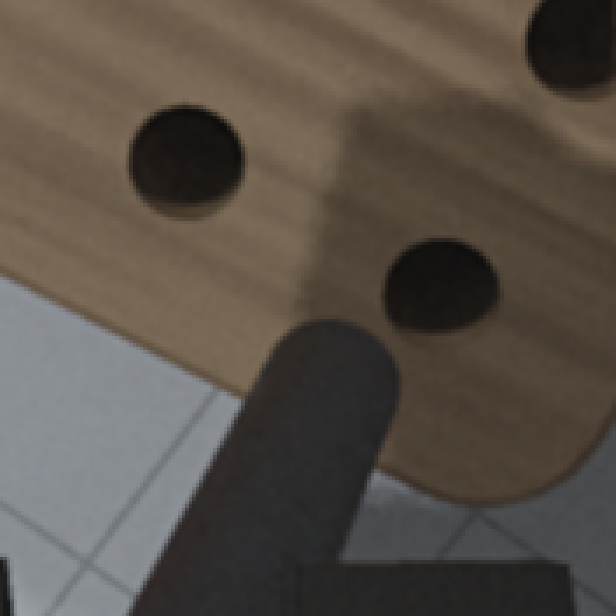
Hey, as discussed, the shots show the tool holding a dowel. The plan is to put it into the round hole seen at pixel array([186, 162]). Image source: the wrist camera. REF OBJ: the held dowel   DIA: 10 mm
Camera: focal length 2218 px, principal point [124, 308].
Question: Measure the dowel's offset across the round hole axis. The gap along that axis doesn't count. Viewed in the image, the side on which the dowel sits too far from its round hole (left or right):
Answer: Right
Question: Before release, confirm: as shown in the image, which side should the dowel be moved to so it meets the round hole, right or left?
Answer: Left
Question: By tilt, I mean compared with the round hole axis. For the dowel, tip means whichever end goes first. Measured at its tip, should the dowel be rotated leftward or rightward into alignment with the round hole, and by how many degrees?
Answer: Leftward, 8°
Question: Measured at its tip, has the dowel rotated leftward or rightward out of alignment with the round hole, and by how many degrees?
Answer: Rightward, 8°
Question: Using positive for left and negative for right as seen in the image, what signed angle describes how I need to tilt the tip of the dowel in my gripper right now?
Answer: 8°
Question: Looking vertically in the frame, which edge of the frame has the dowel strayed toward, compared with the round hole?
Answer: The bottom edge
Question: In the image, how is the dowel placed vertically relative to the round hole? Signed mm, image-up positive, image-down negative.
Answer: -8.4 mm
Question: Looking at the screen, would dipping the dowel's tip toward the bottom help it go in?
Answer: Yes
